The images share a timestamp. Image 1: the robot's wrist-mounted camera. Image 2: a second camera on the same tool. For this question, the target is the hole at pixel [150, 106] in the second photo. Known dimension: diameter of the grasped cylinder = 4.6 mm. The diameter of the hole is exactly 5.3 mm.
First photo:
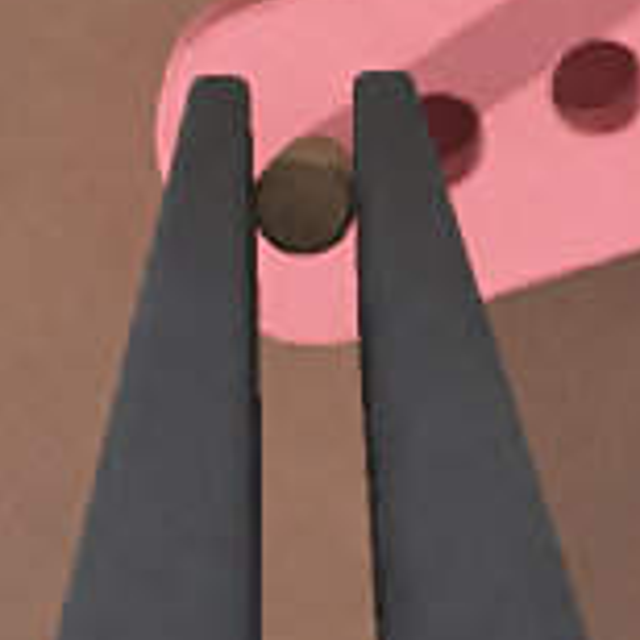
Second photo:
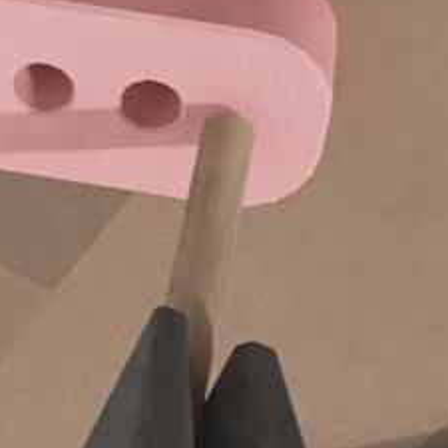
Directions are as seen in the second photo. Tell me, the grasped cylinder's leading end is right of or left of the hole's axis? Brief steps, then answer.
Tip at [229, 127], hole at [150, 106]
Gap along the axis ≈ 0.5 mm
Pushed straight in, it lands at [230, 124]
Its miss has a component of 81.9 px right
Scale that way ≈ 11.74 px/mm
Offset = 81.9 / 11.74 = 7.0 mm
=> Right
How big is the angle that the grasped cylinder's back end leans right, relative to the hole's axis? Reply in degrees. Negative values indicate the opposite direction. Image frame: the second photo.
-2
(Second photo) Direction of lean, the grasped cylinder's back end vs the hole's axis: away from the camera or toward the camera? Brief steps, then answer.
If it were straight, the grasped cylinder would be seen about 41° from end-on
It's seen about 51° from end-on
Its back end leans 51 - 41 = 10° away from the camera, so its tip points toward the camera
=> Away
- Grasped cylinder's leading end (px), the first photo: [314, 175]
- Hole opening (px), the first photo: [437, 142]
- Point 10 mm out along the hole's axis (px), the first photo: [447, 181]
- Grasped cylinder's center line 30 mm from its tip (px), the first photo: [304, 199]
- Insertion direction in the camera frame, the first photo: [0.08, -0.15, 0.99]
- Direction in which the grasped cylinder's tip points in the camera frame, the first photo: [0.10, 0.03, 0.99]
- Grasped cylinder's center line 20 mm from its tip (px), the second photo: [190, 321]
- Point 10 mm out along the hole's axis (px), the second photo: [134, 184]
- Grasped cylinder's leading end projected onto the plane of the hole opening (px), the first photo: [314, 173]
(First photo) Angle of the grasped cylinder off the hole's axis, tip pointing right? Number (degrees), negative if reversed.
2
